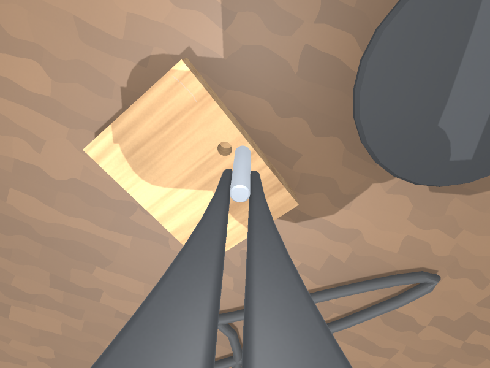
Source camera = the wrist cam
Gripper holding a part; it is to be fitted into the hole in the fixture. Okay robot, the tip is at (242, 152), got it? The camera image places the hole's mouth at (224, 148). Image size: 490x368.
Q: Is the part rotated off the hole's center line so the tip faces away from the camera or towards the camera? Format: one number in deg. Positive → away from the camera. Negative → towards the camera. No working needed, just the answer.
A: -4
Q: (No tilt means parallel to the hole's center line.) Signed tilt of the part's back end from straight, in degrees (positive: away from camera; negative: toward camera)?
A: +4°
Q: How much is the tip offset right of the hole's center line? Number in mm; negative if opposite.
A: 8
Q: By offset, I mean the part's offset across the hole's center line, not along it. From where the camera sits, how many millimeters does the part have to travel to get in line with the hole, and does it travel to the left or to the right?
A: 8 mm, to the left
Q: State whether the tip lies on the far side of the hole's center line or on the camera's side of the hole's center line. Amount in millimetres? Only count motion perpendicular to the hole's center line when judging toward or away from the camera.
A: camera's side, 4 mm
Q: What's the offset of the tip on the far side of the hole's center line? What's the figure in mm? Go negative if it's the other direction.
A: -4
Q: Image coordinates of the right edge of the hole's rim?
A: (232, 150)
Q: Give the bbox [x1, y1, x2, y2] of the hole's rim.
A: [217, 141, 232, 155]
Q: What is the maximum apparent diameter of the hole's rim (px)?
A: 15 px
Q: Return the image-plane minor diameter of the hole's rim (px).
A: 14 px
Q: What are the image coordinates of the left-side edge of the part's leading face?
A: (236, 151)
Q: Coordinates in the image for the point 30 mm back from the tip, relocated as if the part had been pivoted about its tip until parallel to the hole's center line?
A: (240, 184)
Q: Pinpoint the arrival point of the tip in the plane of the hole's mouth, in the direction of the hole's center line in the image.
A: (243, 143)
